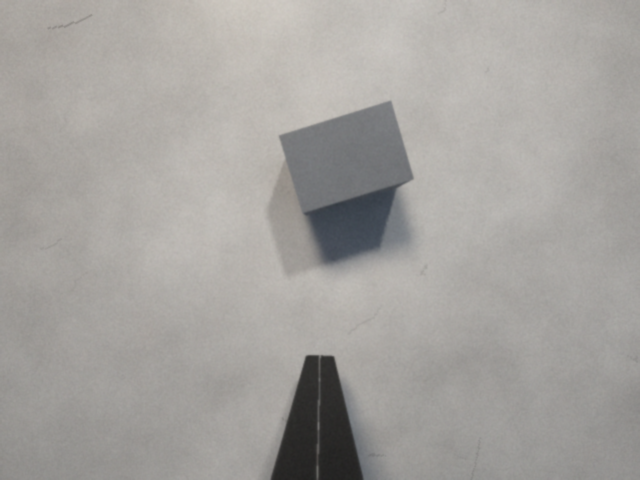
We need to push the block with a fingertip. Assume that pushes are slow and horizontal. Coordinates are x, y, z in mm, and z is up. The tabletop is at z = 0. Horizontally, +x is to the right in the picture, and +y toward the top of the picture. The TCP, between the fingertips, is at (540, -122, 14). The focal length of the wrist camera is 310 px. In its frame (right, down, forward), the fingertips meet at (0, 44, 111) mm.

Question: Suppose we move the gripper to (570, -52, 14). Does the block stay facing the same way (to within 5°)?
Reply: No.

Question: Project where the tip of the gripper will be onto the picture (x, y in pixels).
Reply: (405, 164)

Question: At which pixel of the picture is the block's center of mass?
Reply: (343, 164)
